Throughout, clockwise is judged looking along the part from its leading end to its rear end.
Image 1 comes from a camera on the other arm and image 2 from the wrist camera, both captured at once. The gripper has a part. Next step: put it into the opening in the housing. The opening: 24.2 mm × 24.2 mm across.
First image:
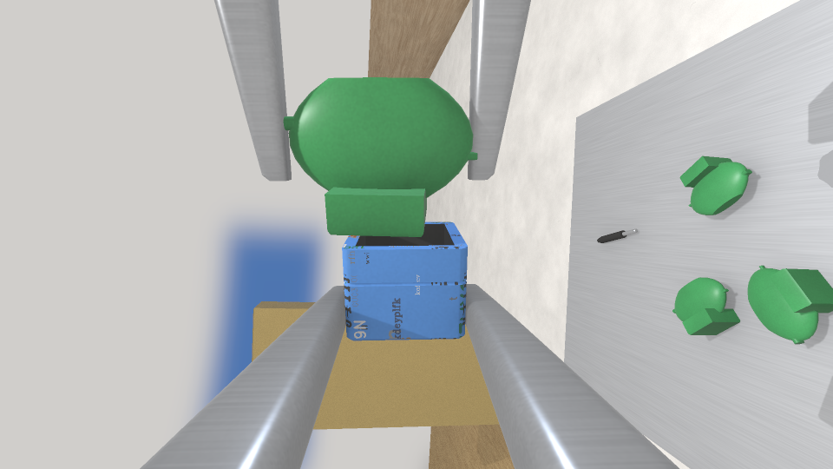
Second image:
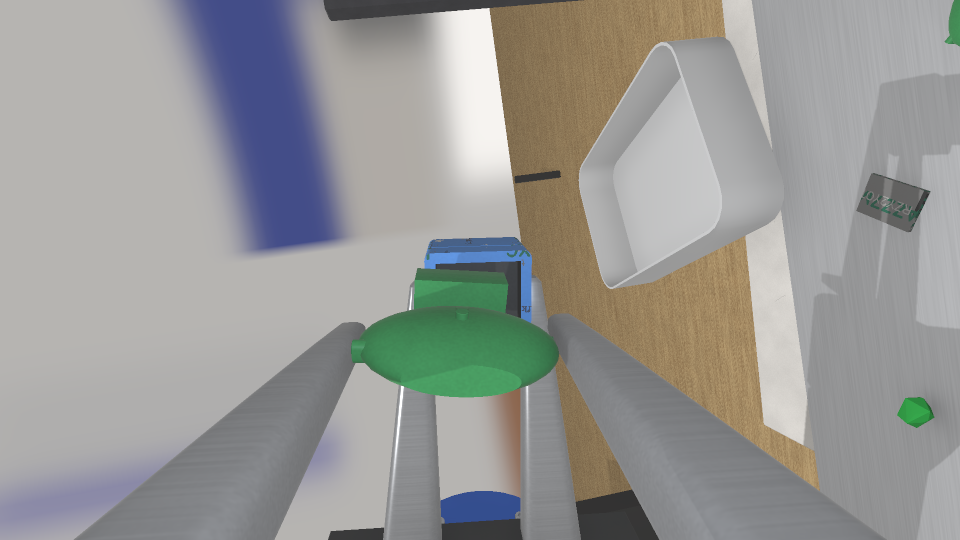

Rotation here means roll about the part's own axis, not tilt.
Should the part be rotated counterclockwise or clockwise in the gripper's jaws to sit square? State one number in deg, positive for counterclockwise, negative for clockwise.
-5
